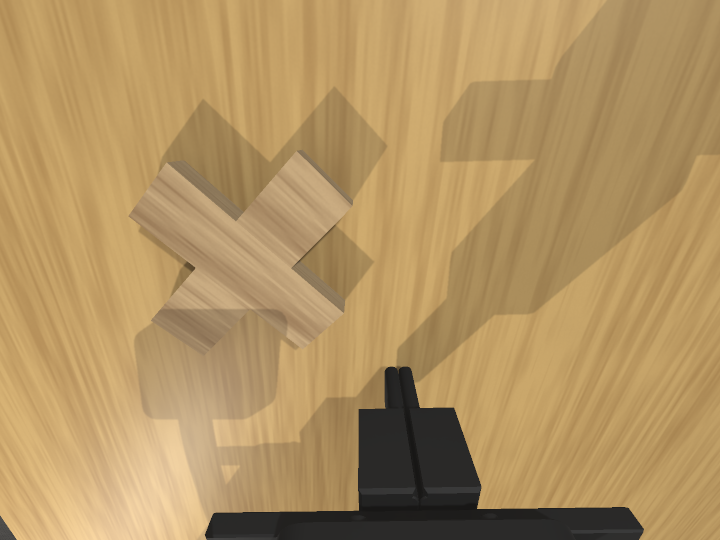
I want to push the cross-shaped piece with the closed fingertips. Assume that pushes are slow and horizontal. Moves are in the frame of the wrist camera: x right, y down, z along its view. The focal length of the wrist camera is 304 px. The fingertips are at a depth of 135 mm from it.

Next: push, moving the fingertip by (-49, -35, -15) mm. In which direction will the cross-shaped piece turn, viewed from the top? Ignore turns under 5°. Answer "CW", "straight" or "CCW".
CW

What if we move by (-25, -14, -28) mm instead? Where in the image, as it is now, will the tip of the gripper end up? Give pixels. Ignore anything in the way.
(336, 373)

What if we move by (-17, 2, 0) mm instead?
(358, 389)

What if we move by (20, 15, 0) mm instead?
(441, 418)

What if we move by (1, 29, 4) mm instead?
(398, 445)

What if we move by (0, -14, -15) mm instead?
(402, 364)
